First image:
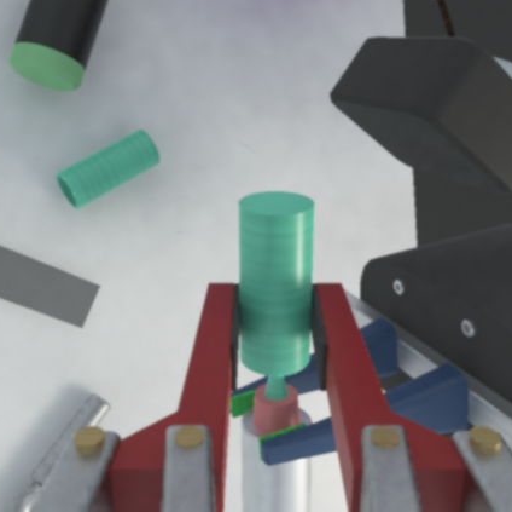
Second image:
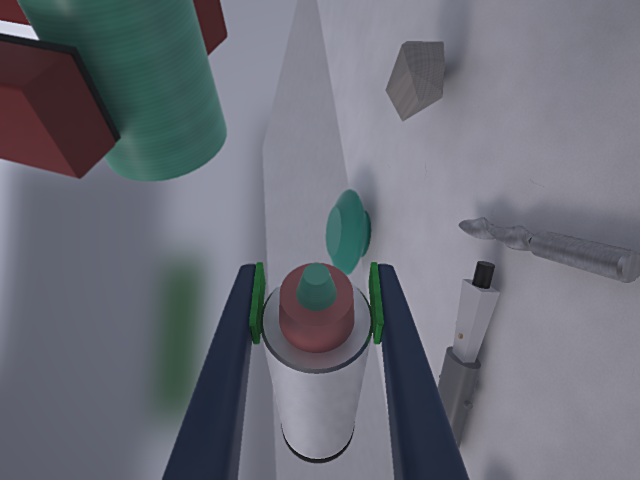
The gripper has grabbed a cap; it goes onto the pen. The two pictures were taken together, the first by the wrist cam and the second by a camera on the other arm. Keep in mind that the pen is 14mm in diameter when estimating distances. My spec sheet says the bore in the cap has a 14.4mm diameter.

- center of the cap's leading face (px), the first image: [274, 357]
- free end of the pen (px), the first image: [276, 375]
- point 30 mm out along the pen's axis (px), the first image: [276, 278]
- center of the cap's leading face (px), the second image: [167, 141]
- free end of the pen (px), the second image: [316, 273]
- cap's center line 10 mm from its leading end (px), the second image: [141, 77]
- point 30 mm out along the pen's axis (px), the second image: [314, 119]
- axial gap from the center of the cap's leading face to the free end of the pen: 18.5 mm
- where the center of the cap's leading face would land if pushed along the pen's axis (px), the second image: [195, 224]
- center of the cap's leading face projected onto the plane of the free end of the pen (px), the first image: [274, 423]
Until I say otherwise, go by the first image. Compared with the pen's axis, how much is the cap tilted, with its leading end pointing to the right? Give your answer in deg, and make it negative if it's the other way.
-0.6
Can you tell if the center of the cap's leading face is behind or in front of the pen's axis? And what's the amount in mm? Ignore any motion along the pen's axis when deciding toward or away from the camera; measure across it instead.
in front, 23.3 mm
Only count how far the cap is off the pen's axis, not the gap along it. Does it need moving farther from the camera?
Yes.
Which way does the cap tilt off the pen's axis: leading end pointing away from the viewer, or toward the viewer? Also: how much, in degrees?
away, 3.8°
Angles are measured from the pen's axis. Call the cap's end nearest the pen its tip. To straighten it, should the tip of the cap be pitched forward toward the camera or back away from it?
The tip should be pitched forward toward the camera.
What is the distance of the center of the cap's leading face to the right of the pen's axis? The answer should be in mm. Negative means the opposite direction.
-0.5
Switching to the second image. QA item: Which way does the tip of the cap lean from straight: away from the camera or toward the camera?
The tip leans 1.9° toward the camera.
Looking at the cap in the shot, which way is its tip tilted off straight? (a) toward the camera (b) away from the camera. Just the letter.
a
